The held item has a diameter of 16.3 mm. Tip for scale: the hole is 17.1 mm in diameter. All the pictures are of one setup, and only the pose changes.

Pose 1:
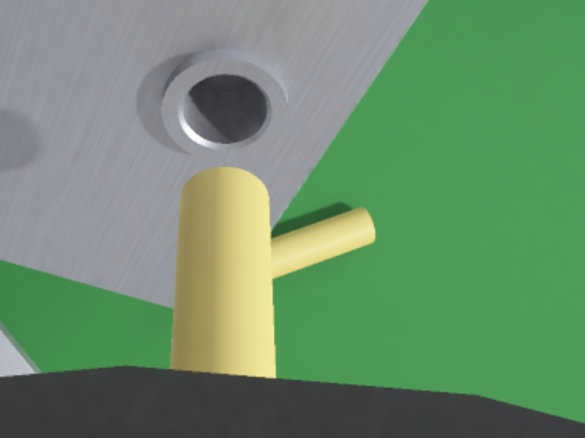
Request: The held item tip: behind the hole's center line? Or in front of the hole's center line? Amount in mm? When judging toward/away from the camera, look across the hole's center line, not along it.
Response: 0.0 mm

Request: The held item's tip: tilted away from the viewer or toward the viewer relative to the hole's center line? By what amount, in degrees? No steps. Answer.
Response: 0°

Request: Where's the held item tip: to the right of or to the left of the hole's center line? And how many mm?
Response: 0.0 mm
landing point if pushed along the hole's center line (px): [225, 113]
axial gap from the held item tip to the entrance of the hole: 25.6 mm

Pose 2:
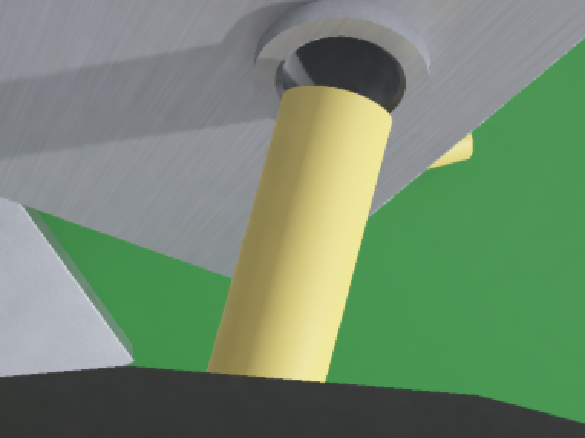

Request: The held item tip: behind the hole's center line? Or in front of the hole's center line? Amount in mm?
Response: behind, 1.9 mm

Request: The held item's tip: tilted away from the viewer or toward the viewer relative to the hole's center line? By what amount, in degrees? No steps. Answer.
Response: toward, 20°

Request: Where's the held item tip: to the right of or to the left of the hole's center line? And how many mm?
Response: left, 0.1 mm
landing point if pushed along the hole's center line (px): [337, 94]
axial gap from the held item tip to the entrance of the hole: 3.2 mm

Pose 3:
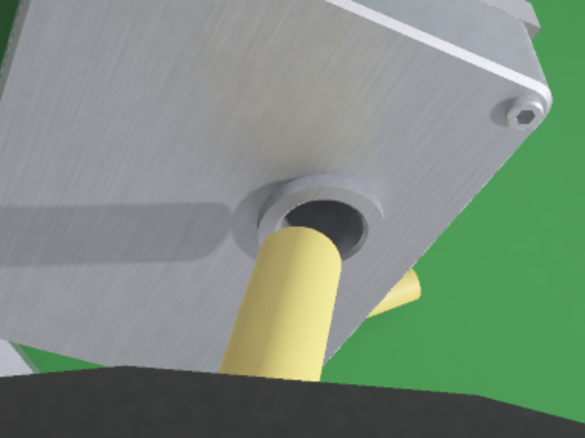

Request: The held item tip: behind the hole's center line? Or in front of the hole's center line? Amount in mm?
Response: in front, 1.4 mm

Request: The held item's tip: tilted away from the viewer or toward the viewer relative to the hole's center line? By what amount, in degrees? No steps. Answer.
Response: away, 15°

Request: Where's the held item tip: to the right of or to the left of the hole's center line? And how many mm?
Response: left, 4.8 mm
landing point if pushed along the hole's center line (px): [297, 231]
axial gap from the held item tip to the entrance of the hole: 8.6 mm

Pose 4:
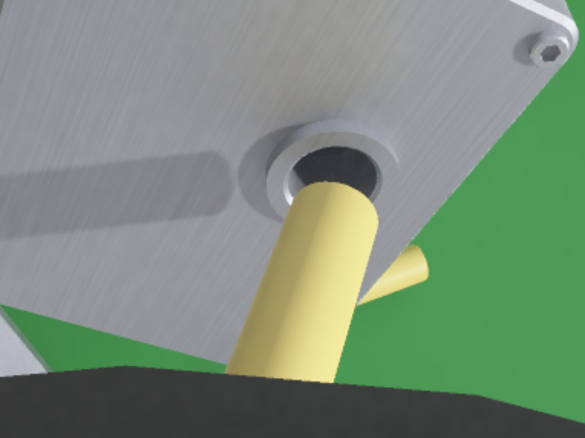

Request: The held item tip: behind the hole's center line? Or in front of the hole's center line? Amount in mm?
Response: in front, 1.6 mm

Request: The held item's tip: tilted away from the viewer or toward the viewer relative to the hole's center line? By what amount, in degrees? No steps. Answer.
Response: away, 4°

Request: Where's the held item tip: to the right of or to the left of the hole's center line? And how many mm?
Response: left, 0.5 mm
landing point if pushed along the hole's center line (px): [329, 178]
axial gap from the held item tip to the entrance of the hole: 10.5 mm

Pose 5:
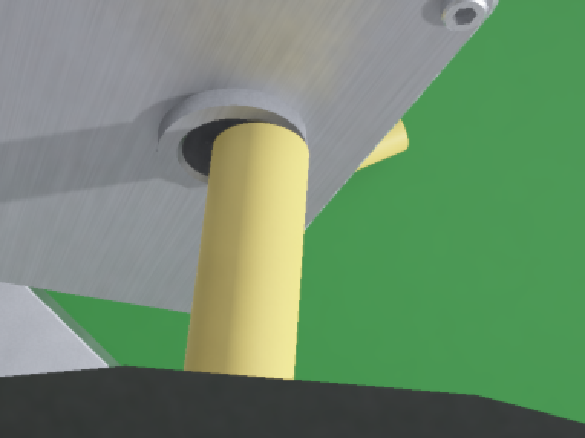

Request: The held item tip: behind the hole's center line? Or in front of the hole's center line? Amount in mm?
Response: in front, 1.4 mm

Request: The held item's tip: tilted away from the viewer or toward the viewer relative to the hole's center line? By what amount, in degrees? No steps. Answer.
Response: 0°

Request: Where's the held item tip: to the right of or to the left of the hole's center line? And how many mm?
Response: right, 4.8 mm
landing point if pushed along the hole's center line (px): [260, 148]
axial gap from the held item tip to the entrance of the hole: 1.0 mm

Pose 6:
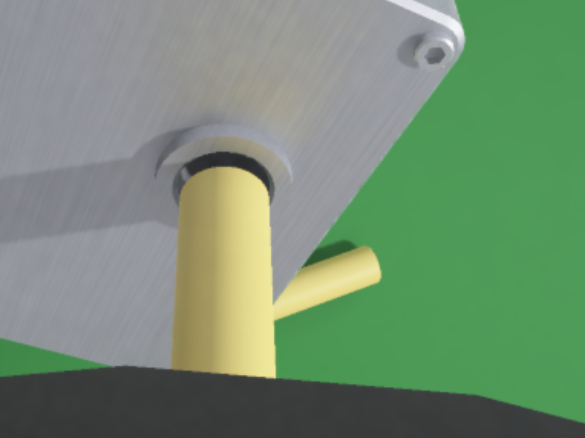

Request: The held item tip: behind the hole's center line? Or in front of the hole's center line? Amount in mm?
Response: in front, 0.1 mm

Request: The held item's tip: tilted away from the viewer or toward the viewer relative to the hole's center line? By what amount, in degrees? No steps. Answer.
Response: 0°

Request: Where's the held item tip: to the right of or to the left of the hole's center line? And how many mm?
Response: right, 0.2 mm
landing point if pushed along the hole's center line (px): [224, 190]
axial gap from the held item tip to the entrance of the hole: 2.8 mm

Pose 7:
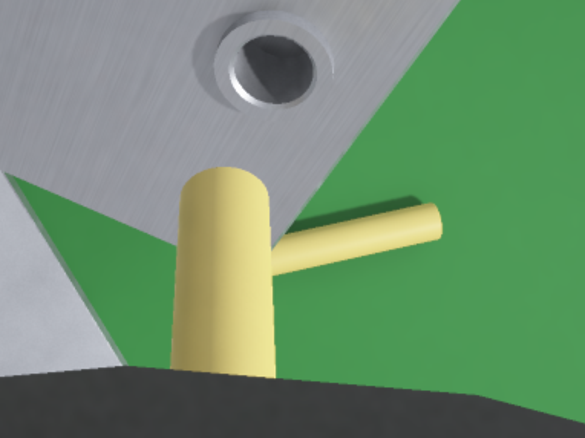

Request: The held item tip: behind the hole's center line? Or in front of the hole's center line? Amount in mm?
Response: in front, 0.3 mm

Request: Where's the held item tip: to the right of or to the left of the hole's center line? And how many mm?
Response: left, 3.4 mm
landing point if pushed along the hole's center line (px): [257, 68]
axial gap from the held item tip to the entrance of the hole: 41.5 mm

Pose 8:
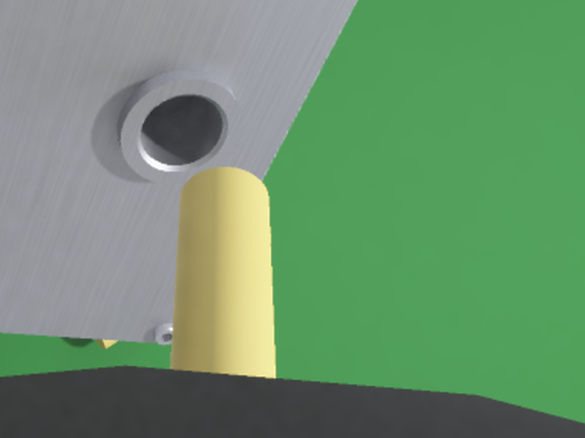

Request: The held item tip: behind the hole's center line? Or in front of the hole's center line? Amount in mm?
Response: in front, 1.9 mm

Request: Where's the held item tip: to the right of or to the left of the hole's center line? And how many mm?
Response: right, 2.4 mm
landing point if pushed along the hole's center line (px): [191, 122]
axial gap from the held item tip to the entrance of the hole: 24.4 mm
